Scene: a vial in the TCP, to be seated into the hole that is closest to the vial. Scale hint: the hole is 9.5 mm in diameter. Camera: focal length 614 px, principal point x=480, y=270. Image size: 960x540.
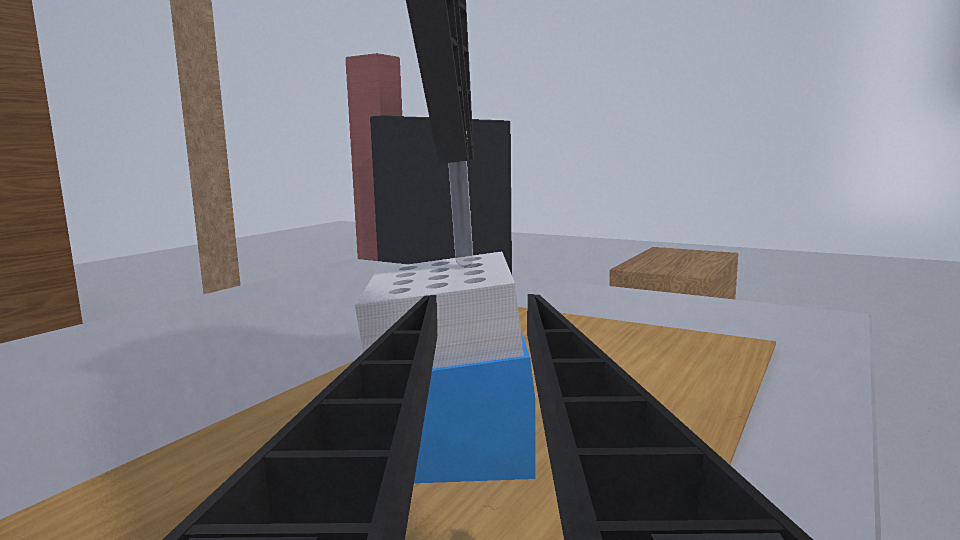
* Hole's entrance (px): x=473, y=265
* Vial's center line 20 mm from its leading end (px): x=462, y=224
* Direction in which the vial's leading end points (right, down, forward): [0.06, 0.97, 0.22]
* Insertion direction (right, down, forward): [0.13, 0.97, 0.21]
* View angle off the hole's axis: 79 deg

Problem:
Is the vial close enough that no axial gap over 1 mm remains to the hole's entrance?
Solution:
Yes
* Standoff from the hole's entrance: 0.2 mm
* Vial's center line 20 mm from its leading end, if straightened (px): x=459, y=224
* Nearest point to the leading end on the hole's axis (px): x=473, y=265
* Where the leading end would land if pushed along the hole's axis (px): x=465, y=267

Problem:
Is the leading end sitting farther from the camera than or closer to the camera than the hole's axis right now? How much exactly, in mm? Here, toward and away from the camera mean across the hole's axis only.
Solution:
Can't tell exactly from this view: somewhere between 5.0 mm closer and 6.0 mm farther. I'd look again from closer, or from another side.

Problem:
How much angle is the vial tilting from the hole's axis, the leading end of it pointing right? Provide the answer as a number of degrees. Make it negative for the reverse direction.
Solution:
-4

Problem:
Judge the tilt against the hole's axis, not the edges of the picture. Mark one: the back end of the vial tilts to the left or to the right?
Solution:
right
